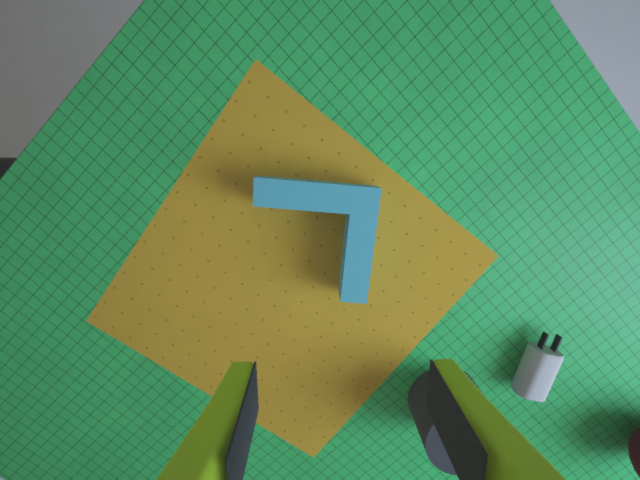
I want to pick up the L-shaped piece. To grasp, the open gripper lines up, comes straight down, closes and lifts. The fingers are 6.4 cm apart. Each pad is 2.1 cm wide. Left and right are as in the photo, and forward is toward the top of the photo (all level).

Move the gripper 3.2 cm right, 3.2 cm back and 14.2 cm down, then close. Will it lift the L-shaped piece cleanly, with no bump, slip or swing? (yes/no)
yes
